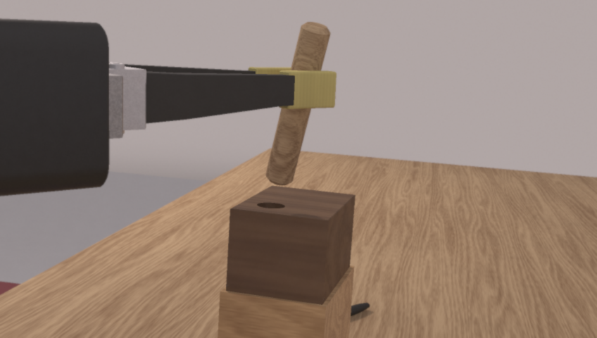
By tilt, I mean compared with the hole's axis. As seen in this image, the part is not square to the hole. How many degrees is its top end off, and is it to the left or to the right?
9 degrees, to the right
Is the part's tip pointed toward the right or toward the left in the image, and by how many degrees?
Toward the left, 9°
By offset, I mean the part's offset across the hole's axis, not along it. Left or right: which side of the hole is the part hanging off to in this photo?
right
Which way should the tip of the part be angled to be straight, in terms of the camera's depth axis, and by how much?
Toward the camera, 15°
